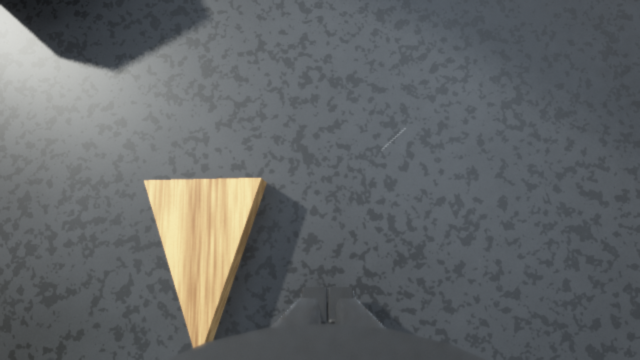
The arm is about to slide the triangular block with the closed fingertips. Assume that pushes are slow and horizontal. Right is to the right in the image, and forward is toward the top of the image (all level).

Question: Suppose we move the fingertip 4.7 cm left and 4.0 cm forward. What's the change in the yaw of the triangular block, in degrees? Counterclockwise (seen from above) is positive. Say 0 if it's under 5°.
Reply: 32

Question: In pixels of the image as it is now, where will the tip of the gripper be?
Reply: (205, 189)
